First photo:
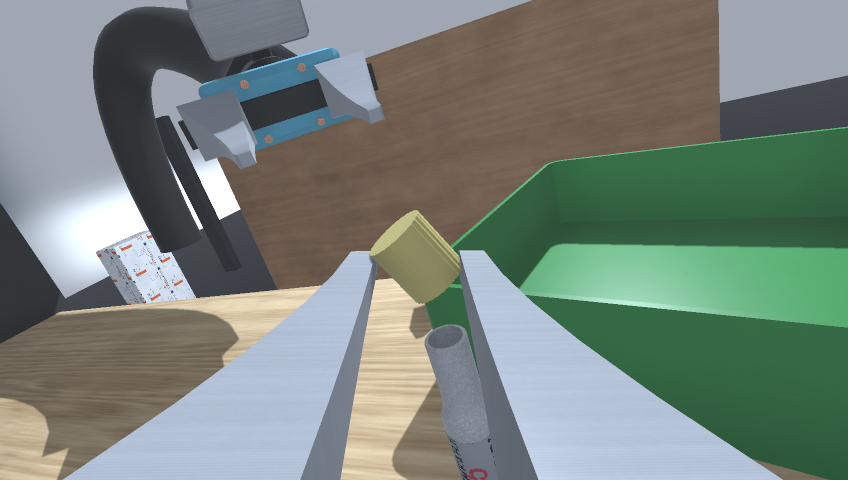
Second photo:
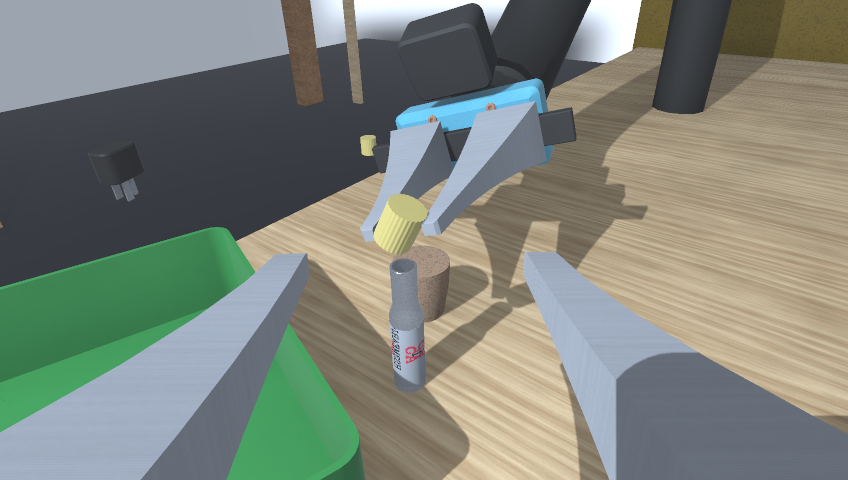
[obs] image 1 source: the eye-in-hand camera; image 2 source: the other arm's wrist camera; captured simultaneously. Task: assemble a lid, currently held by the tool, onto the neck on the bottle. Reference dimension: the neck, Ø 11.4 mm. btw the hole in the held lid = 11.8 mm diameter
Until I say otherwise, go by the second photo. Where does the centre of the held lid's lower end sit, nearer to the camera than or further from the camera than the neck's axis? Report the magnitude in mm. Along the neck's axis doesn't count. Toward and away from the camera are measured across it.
nearer, 2.6 mm
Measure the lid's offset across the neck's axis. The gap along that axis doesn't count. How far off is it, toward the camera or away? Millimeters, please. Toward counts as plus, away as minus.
+2.6 mm
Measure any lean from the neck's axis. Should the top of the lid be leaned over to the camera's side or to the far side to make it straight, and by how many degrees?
To the far side, 11 degrees.
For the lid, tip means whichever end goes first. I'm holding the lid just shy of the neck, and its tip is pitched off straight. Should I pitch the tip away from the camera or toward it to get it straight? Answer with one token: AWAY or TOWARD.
TOWARD
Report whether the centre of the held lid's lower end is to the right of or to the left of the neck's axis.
left
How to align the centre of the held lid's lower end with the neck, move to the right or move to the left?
right
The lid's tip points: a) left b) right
a
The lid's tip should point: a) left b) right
b
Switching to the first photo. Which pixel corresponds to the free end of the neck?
(445, 336)
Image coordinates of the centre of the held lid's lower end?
(438, 280)
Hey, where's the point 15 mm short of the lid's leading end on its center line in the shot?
(399, 238)
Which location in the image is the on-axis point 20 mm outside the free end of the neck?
(424, 269)
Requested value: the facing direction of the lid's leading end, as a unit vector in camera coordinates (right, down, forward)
[0.66, 0.71, 0.27]
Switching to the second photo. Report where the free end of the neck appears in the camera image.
(403, 265)
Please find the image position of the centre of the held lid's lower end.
(392, 239)
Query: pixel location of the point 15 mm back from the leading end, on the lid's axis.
(406, 211)
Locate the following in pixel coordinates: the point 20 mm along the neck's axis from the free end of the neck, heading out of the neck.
(400, 223)
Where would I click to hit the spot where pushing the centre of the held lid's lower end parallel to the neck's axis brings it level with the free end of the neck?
(394, 269)
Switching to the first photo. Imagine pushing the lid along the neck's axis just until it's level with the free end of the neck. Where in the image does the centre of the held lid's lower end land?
(452, 326)
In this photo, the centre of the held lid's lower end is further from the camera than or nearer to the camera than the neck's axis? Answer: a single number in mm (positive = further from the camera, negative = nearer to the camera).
+3.6
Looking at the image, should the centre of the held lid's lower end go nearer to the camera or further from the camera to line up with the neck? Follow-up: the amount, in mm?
nearer, 3.6 mm
